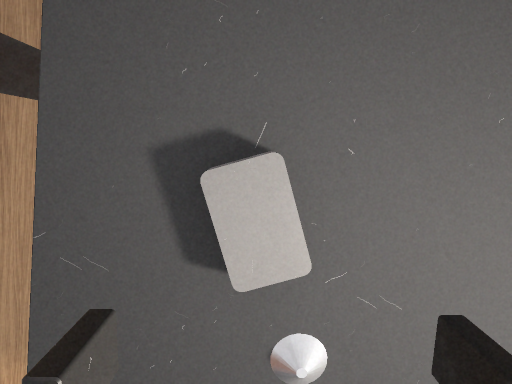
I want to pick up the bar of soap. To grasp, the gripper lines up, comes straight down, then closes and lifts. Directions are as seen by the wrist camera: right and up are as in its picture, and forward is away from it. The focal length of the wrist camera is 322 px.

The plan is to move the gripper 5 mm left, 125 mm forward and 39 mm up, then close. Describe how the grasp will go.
It's held firmly, and lifts cleanly.
